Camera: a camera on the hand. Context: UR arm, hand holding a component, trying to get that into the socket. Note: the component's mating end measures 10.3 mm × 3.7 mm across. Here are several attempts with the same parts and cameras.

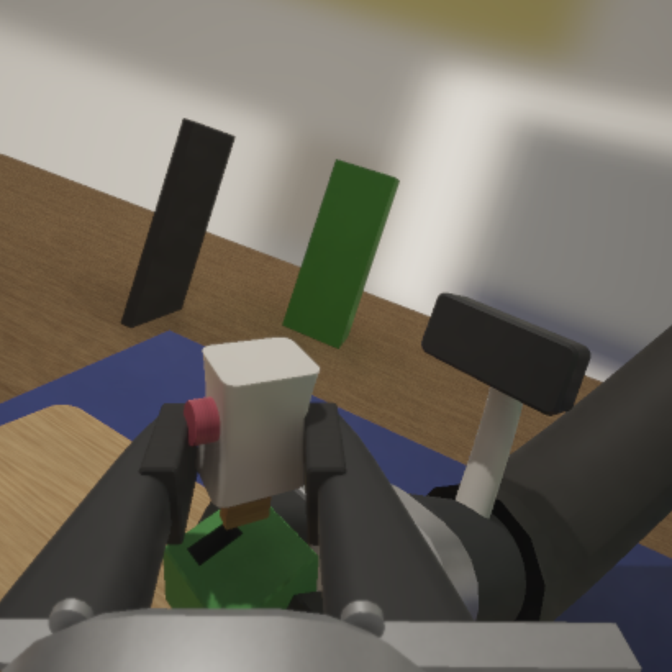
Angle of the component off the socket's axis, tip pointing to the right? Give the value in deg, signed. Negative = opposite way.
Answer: -5
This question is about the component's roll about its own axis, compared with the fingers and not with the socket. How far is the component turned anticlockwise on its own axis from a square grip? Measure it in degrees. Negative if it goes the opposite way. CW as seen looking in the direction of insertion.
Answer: 27
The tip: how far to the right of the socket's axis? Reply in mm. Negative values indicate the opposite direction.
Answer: 6.4
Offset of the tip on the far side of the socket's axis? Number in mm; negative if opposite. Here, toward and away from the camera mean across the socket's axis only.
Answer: 0.5
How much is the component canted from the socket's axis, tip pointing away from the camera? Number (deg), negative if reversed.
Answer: -7

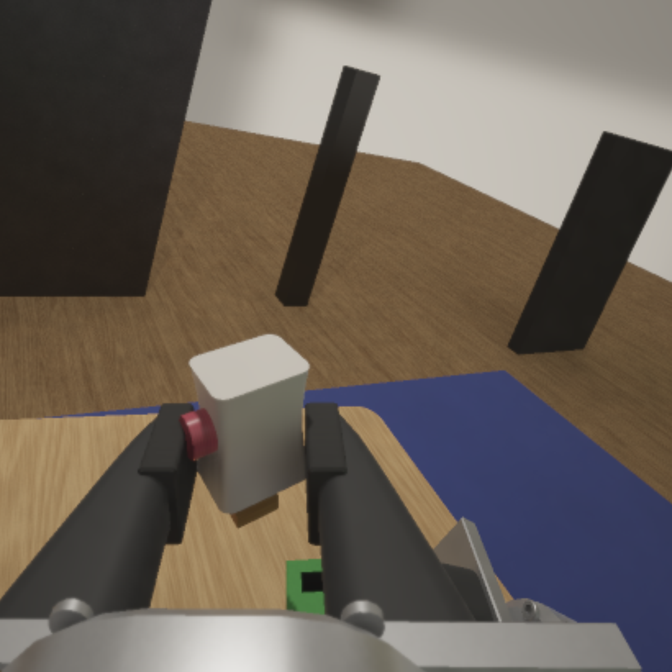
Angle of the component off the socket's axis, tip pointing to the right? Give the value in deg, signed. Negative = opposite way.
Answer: -5
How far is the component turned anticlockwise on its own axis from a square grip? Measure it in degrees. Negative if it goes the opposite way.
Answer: 31
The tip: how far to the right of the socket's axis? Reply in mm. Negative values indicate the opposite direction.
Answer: -14.4
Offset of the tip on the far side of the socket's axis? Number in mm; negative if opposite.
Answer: -1.3

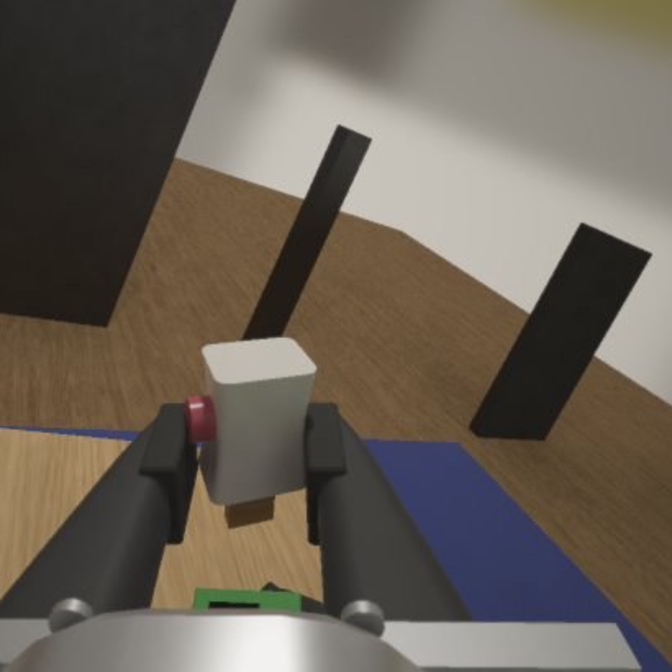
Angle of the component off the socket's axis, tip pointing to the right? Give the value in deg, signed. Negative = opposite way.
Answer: -2
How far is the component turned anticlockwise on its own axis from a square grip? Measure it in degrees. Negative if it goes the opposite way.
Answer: 21
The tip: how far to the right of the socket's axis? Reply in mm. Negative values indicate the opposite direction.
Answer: 3.0
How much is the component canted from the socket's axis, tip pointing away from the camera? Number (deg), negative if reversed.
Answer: 0

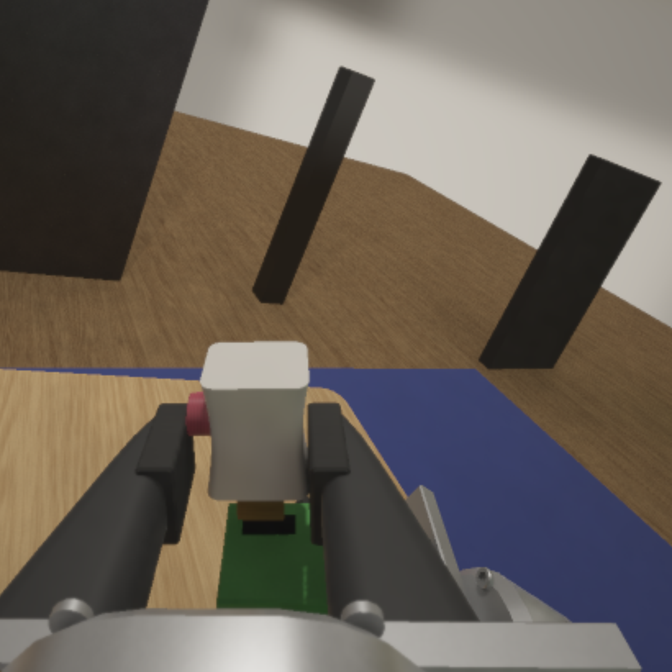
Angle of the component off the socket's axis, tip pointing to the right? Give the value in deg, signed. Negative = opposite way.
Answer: 0
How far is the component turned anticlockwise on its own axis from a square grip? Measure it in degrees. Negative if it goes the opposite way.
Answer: 0
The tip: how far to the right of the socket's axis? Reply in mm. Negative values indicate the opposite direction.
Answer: -1.7
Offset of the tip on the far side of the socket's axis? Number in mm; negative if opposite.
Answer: 1.8
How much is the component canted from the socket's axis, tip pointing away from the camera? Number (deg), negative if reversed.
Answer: 0

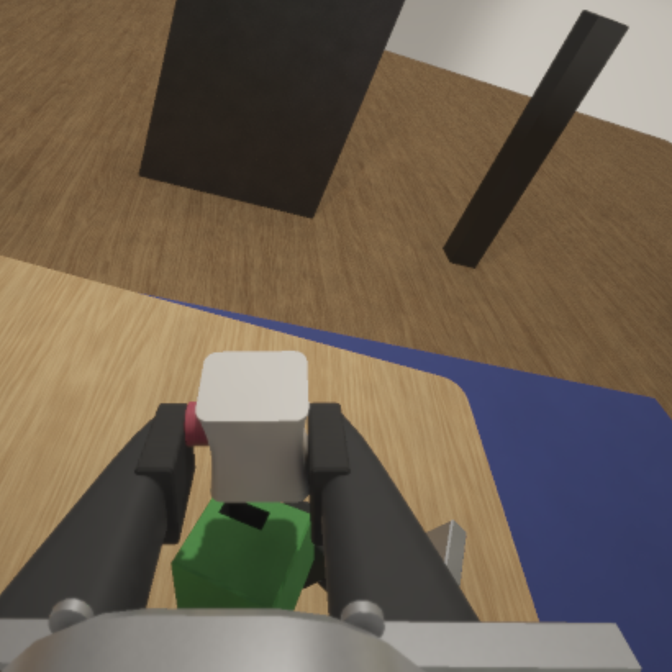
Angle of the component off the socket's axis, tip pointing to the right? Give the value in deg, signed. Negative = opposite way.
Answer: 2
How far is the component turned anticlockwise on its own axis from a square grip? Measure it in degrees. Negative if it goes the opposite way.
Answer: 0
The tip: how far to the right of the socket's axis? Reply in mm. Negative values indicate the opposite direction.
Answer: 4.8
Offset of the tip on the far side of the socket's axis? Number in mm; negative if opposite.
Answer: -2.7
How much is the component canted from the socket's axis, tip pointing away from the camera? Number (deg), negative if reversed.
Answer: 9

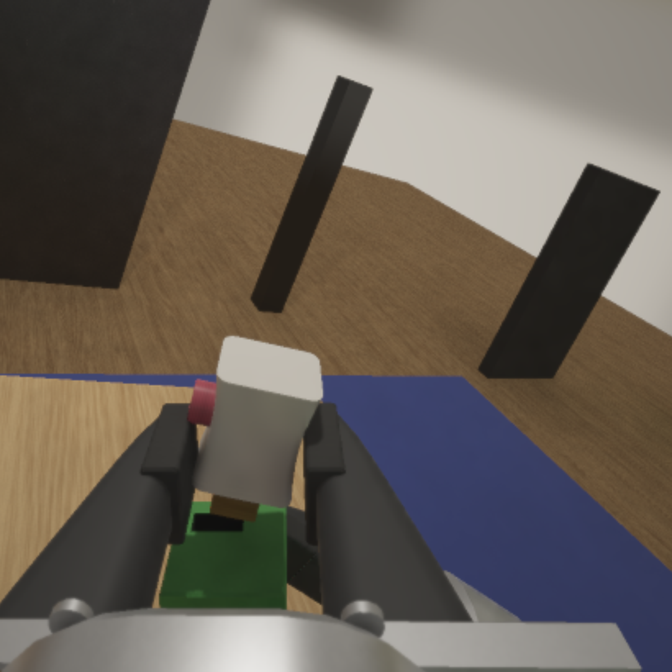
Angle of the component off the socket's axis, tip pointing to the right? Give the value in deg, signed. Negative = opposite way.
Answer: -14
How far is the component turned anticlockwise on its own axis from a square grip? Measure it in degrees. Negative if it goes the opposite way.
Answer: 0
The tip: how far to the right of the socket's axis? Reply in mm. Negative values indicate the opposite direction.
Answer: 3.4
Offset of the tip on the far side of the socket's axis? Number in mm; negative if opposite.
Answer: -1.7
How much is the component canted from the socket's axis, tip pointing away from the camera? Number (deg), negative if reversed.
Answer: 3

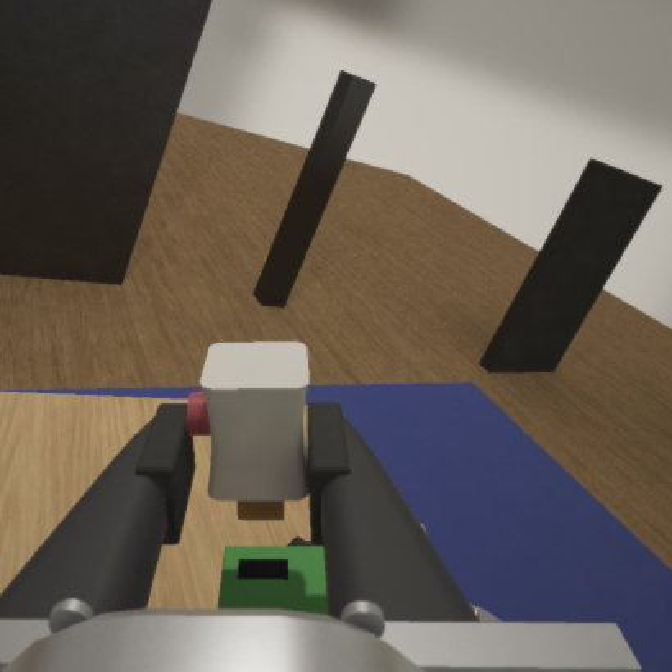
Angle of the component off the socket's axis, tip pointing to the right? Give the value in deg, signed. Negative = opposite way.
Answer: 0
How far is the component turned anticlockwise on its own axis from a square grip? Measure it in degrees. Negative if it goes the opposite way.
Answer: 0
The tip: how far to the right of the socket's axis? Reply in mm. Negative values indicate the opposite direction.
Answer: 0.0
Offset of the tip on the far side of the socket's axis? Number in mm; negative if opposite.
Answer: 0.0
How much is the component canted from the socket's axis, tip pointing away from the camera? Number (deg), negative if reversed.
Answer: 0

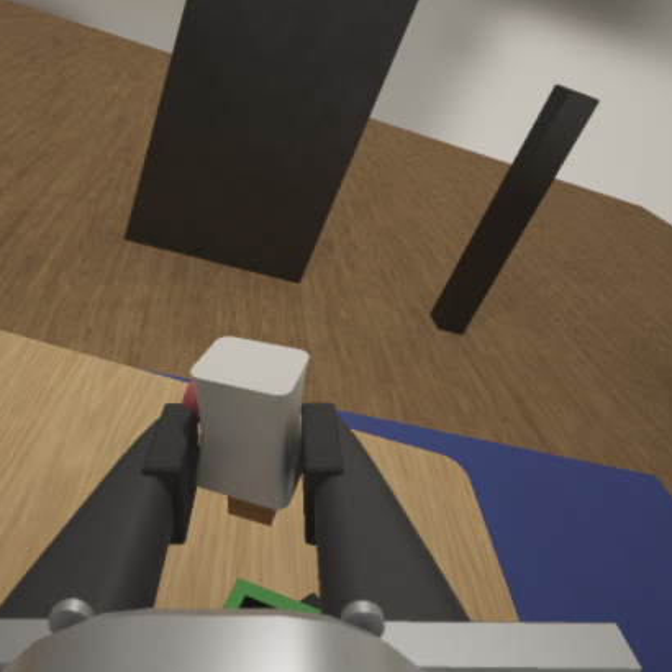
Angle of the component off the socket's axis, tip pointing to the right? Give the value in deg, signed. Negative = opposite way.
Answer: -1
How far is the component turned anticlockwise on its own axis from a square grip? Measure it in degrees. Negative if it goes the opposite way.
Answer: -18
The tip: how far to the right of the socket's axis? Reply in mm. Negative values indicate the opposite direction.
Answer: -1.8
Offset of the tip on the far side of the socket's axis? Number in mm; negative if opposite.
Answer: 0.9
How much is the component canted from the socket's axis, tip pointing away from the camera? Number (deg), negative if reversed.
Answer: 1
